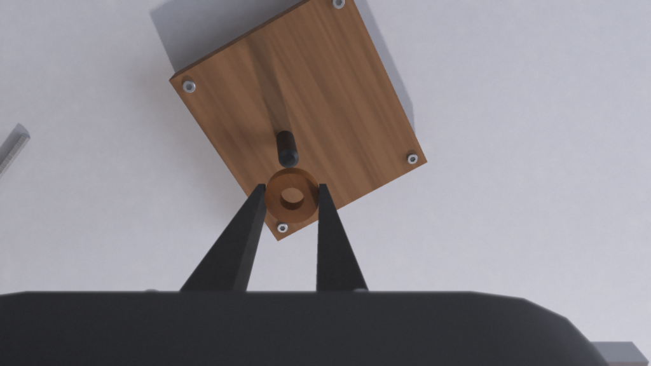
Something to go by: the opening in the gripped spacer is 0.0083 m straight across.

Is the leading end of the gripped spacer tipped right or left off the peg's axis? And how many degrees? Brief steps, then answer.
Leading end at (292, 191)
10 mm back along its center line: (291, 204)
If it were straight, that would be at (295, 204)
The difference has a component of 4.0 px left
At about 3.06 px/mm, that's 4.0 / 3.06 = 1.3 mm
Its back end leans asin(1.3 / 10) = 7° that way, so its leading end points right
Final answer: 7° right

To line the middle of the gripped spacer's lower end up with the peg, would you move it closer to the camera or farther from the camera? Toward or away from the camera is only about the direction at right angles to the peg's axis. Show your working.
Leading end at (292, 191), peg at (288, 160)
Gap along the axis ≈ 9.6 mm
Pushed straight on, it lands at (291, 181)
Its miss has a component of 21.1 px farther from the camera
Scale that way ≈ 2.56 px/mm
Offset = 21.1 / 2.56 = 8.2 mm
Final answer: Closer
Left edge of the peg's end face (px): (282, 161)
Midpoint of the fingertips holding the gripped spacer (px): (292, 196)
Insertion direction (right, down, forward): [-0.13, -0.39, 0.91]
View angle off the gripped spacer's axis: 25°
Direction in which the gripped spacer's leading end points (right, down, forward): [0.00, -0.39, 0.92]
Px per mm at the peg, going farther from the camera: 2.6
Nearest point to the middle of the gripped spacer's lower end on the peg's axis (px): (290, 169)
